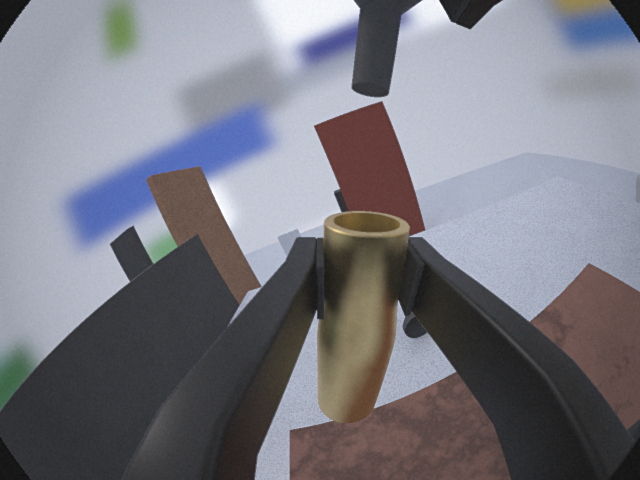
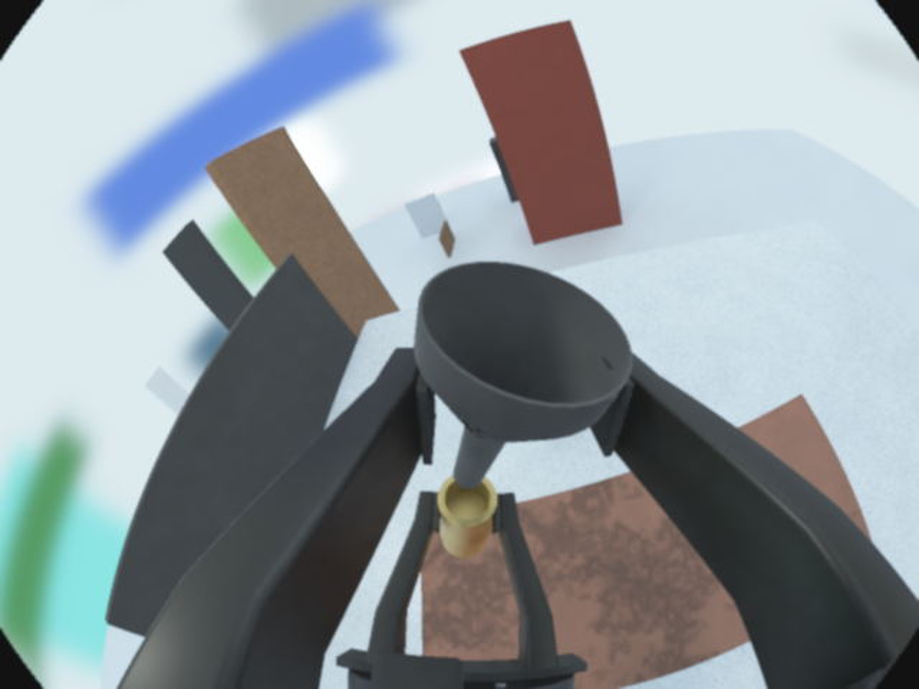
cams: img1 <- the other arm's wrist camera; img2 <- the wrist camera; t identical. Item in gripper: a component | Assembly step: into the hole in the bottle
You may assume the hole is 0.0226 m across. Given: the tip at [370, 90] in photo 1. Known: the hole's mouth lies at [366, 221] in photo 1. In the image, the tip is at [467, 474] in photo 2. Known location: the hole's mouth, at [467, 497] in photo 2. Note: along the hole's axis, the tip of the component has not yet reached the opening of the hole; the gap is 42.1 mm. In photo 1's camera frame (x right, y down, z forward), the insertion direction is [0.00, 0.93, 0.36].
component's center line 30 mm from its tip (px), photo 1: [379, 17]
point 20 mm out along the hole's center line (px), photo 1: [369, 160]
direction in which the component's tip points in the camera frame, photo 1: [-0.16, 0.95, 0.27]
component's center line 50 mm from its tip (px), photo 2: [503, 389]
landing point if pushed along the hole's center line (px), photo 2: [465, 505]
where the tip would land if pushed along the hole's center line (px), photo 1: [366, 224]

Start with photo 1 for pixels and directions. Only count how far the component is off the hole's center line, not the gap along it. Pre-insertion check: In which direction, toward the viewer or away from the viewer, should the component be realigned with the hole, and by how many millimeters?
Away from the viewer, 3.9 mm

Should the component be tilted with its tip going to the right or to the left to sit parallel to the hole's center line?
right

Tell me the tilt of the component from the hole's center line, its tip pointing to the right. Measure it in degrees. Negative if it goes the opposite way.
-8

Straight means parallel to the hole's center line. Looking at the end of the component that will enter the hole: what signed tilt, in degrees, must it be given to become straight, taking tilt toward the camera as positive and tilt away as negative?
-7°

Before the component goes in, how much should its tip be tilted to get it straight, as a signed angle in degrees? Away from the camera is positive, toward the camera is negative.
+7°
